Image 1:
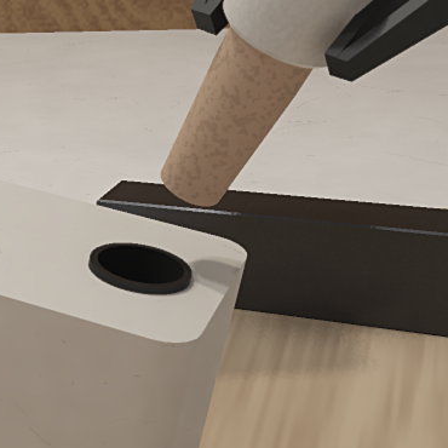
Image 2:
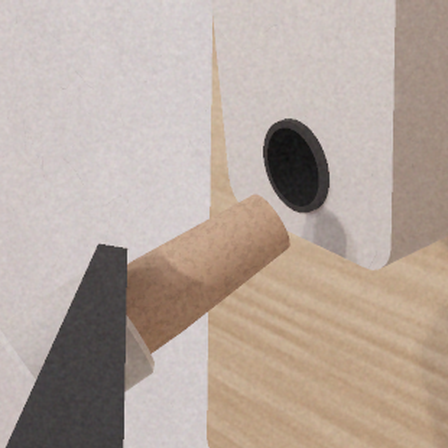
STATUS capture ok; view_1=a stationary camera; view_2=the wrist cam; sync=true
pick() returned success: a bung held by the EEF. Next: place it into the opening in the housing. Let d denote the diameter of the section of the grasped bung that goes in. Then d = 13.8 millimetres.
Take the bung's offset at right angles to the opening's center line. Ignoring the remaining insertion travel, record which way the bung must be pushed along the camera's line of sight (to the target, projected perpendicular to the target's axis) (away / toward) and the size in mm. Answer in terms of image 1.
Toward, 7.8 mm
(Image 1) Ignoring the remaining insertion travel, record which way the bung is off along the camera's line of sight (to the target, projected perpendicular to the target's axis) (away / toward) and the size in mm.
Away, 7.8 mm
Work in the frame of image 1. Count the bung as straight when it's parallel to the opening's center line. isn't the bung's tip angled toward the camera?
no
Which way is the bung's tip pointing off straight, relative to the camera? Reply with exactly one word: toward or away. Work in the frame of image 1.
away
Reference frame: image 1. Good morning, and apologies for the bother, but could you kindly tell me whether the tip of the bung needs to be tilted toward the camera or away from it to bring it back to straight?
Toward
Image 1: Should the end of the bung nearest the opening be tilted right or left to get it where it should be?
right
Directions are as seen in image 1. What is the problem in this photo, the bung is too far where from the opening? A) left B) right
B
